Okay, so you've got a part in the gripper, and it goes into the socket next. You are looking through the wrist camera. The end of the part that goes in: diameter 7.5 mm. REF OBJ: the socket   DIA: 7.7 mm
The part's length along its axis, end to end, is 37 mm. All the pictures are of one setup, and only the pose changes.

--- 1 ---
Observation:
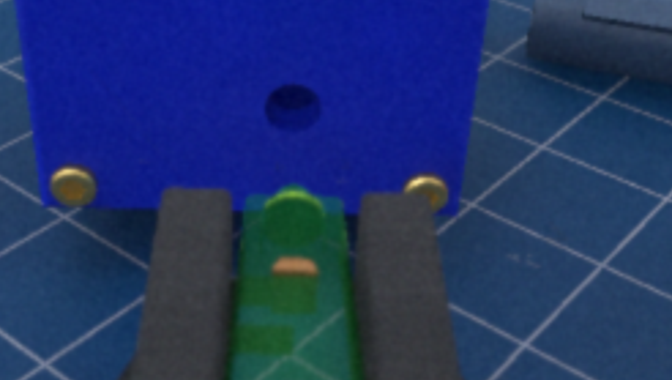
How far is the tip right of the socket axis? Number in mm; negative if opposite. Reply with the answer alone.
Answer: 0
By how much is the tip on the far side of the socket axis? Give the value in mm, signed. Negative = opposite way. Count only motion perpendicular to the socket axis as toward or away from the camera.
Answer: 0

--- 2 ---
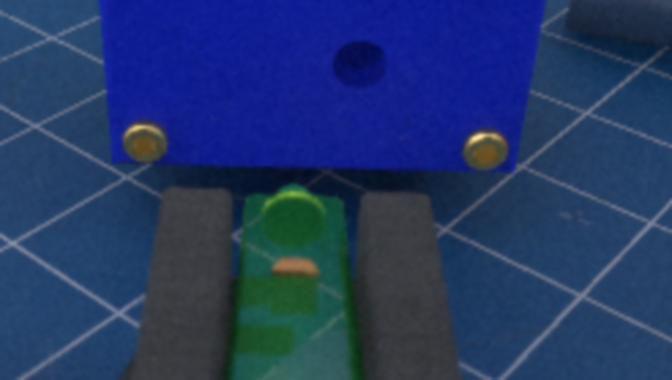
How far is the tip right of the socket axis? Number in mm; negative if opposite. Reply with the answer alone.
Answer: -10
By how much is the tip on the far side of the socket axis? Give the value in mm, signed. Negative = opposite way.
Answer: 2

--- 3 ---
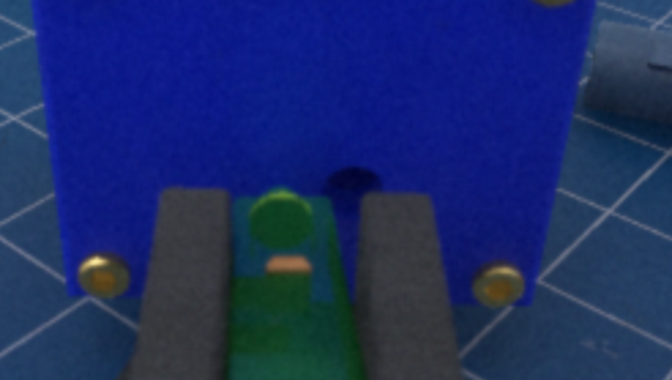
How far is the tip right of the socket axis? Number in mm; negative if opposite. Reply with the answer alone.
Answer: -9
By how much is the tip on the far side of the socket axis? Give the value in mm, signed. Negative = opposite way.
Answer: 0

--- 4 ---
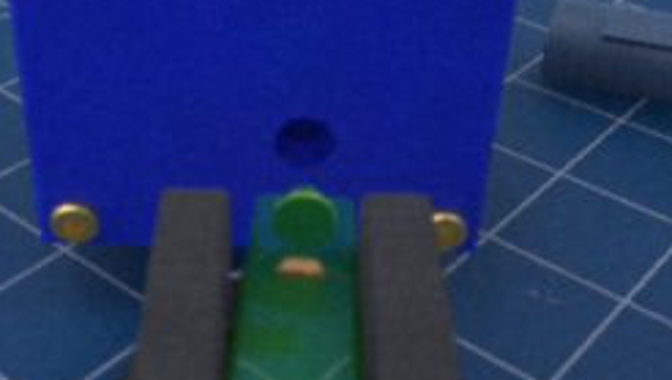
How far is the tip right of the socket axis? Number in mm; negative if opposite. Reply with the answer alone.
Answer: 0
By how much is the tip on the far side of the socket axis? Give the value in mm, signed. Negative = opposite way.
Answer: 0

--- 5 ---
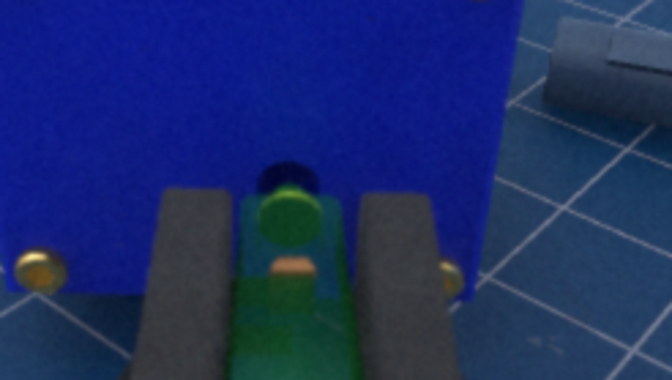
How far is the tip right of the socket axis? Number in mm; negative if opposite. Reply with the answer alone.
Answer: 0
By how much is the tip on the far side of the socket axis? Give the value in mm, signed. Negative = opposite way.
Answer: 1

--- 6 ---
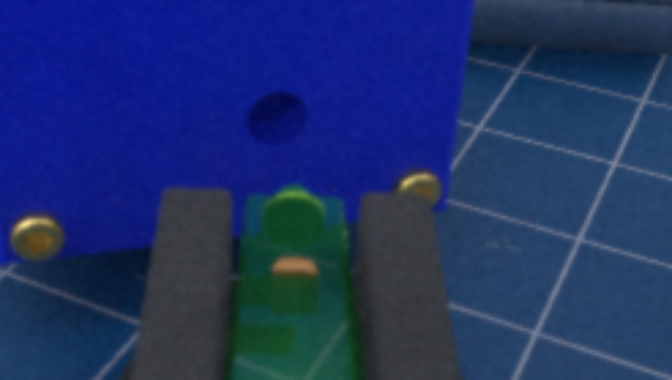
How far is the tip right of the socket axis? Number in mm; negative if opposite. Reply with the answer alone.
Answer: -2
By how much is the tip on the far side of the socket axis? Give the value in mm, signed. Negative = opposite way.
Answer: 5

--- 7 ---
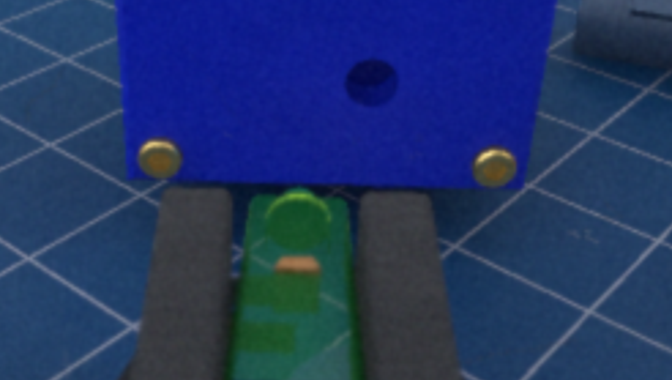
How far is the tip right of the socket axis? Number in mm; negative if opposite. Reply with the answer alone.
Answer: -10

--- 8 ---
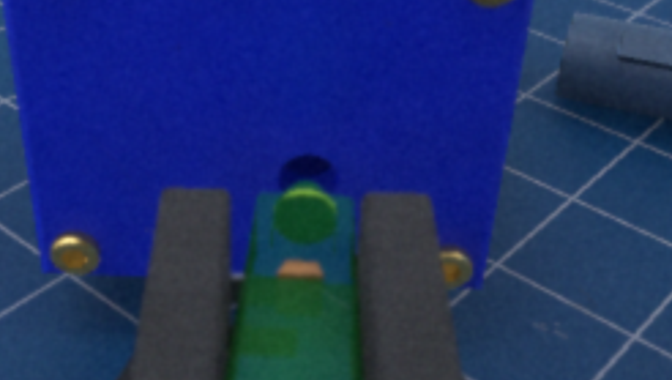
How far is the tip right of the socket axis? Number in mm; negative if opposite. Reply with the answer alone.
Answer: 0
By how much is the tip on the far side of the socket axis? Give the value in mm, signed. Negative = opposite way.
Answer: -3
